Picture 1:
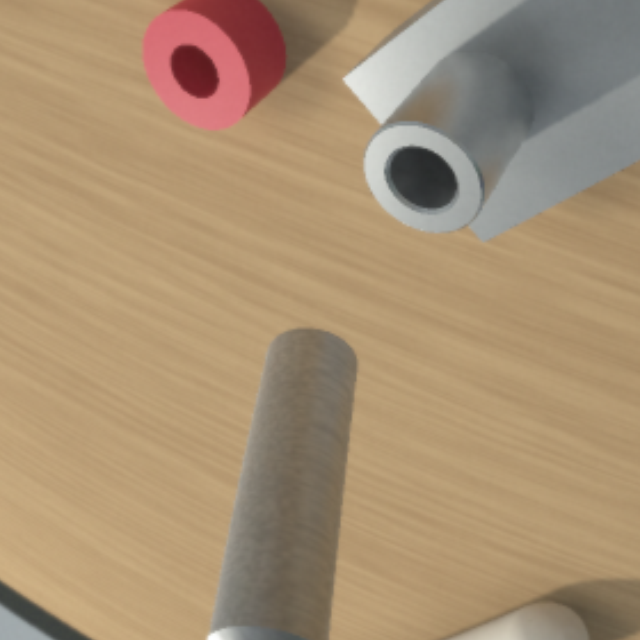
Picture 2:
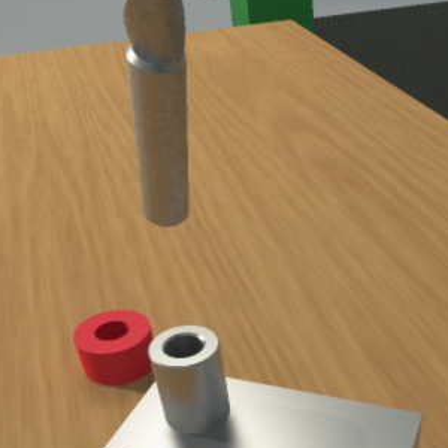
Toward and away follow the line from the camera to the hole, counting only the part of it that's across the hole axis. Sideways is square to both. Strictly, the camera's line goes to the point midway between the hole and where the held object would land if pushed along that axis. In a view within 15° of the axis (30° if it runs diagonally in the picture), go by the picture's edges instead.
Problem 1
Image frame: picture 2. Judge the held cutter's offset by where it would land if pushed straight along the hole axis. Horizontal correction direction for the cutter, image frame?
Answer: left
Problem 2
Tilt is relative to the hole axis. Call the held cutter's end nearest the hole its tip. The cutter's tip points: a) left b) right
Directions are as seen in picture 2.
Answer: a
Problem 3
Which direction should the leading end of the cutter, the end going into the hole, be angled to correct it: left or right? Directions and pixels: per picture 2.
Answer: right
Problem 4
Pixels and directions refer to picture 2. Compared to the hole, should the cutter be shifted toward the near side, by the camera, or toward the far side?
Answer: Toward the far side, 2.1 mm.
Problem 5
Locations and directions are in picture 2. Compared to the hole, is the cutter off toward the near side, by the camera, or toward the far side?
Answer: Toward the near side, 2.1 mm.
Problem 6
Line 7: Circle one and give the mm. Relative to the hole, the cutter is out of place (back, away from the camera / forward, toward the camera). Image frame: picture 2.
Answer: Forward, toward the camera, 2.1 mm
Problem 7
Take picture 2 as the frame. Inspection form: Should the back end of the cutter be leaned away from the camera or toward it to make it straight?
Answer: The back end should be leaned 20.2° away from the camera.
